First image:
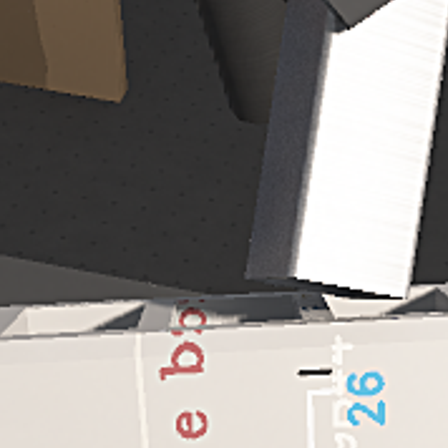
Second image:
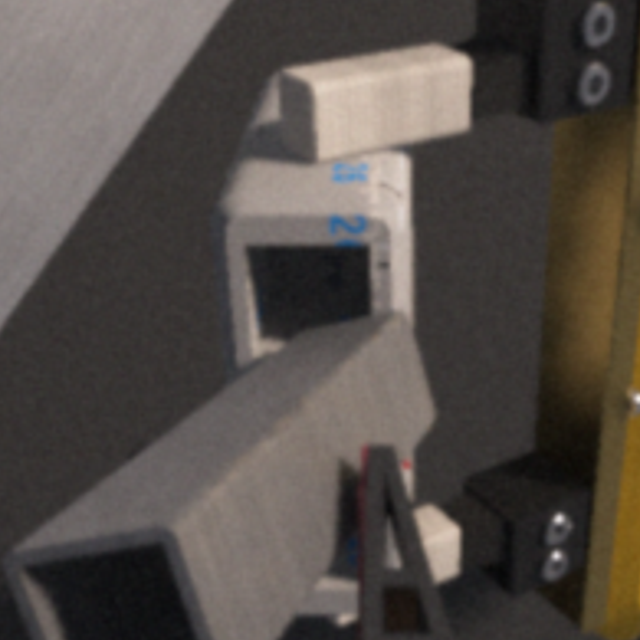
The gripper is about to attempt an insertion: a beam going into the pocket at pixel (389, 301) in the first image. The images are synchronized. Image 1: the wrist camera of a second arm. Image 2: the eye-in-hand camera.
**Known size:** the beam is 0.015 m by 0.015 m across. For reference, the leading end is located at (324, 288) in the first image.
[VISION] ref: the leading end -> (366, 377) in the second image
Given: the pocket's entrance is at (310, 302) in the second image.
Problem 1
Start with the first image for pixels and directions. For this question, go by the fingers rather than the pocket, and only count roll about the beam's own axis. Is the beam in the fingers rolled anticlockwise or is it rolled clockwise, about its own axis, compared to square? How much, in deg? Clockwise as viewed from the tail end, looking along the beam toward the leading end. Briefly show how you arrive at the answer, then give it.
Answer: Across its leading end, its midline runs from (264, 277) to (380, 299)
Square in the fingers, that would run from (260, 278) to (386, 299)
So it's rolled about 16° anticlockwise
Final answer: Anticlockwise, 16°
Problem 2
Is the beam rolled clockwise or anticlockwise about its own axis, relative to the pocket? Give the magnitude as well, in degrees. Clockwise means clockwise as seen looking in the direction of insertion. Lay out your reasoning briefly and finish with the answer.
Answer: Across its leading end, its midline runs from (264, 277) to (380, 299)
Matched to the pocket, that would run from (260, 278) to (387, 299)
So it's rolled about 17° anticlockwise
Final answer: Anticlockwise, 17°
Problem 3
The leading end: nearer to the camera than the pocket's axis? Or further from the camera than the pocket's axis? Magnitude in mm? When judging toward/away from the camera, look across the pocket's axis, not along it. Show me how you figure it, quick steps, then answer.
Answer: The first image: leading end at (324, 288), pocket at (389, 301)
The second image: leading end at (366, 377), pocket at (310, 302)
Let g be the gap along the axis, d the offset away from the first image's camera, and s the offset to the right in the first image
s ≈ -7.8 mm
In the first image it looks 1.6 mm out along the axis: 0.98 g + 0.2 d + 0.01 s = 1.6
In the second image it looks 8.6 mm across the axis (right is positive): -1.0 d - 0.07 s = 8.6
Solving: g = 3.4 mm, d = -8.1 mm
Final answer: Nearer, 8.1 mm
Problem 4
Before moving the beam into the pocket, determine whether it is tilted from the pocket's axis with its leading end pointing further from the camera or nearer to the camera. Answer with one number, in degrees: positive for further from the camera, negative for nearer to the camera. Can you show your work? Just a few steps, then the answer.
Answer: If it were straight, the beam would be seen about 79° from end-on
It's seen about 95° from end-on
Its tail end leans 95 - 79 = 16° further from the camera, so its leading end points nearer to the camera
Final answer: -16
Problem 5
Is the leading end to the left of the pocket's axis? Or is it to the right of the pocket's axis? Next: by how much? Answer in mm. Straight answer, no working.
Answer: Left, 7.8 mm
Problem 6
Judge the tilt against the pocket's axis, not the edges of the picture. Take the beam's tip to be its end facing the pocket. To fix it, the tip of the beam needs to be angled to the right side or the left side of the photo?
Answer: It needs to be angled to the right side.
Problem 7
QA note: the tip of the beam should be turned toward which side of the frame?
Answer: Right
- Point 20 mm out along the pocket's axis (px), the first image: (387, 137)
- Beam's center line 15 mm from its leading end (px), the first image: (343, 161)
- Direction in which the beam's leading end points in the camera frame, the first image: [-0.15, 0.99, -0.02]
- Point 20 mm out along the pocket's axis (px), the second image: (295, 382)
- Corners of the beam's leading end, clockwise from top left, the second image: (295, 333), (405, 307), (437, 421), (329, 442)
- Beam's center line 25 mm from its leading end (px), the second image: (299, 445)
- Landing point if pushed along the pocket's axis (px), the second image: (367, 364)
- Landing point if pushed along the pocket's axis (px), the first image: (325, 316)
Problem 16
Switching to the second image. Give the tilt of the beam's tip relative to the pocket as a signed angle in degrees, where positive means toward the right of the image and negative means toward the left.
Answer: +16°
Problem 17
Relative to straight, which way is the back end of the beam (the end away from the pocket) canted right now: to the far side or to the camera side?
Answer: Camera side
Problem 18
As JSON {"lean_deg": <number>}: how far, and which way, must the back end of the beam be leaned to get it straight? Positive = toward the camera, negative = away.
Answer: {"lean_deg": -10}
